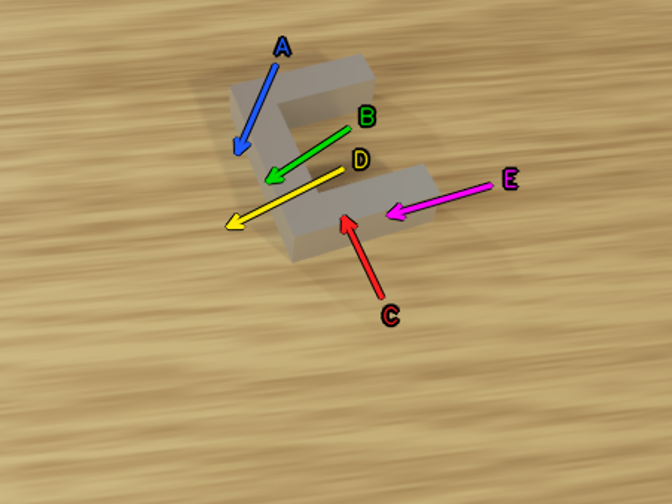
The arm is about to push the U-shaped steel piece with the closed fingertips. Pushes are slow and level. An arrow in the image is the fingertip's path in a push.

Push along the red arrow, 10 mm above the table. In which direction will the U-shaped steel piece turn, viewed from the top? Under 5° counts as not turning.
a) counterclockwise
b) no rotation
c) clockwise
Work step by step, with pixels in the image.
The push goes from (381, 297) to (344, 218).
In the image, it goes mostly up.
The center of mass is at (314, 156).
The push's line passes through the center of mass.
Pushing up, through the center of mass, slides it with almost no turn.
Answer: b
